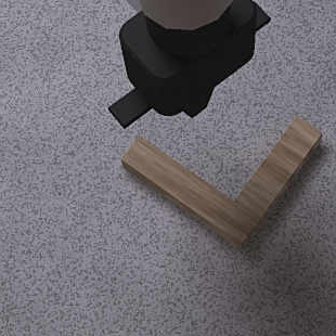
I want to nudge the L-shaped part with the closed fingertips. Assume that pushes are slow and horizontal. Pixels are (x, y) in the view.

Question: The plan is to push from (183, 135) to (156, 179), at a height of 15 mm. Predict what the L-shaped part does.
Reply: It slides, and turns counterclockwise by about 20° (seen from above).
